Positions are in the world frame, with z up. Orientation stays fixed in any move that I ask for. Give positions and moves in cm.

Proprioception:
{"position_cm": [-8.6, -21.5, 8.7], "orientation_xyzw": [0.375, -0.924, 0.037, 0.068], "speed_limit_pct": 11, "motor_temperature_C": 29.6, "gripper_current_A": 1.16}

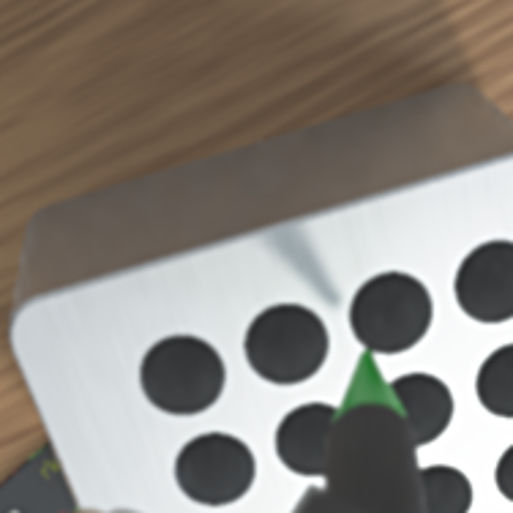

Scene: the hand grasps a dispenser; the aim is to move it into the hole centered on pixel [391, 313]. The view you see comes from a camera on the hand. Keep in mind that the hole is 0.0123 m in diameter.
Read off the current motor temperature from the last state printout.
29.6 C
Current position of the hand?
[-8.6, -21.5, 8.7]
